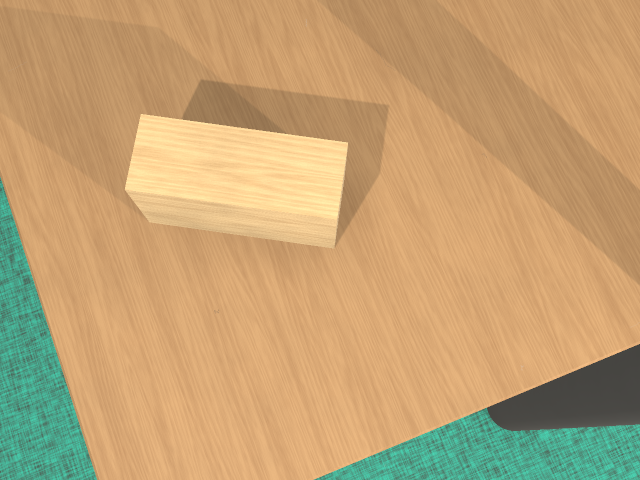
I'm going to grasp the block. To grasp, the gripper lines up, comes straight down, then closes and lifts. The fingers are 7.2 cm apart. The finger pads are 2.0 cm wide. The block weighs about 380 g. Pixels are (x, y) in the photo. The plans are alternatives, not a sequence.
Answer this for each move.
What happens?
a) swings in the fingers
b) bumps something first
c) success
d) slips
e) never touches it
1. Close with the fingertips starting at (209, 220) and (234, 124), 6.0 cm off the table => c
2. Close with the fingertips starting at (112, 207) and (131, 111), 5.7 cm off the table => e
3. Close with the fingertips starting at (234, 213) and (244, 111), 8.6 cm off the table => e
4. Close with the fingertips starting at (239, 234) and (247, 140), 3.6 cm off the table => c
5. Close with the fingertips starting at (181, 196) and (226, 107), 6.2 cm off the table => b
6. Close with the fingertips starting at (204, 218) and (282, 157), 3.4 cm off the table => b
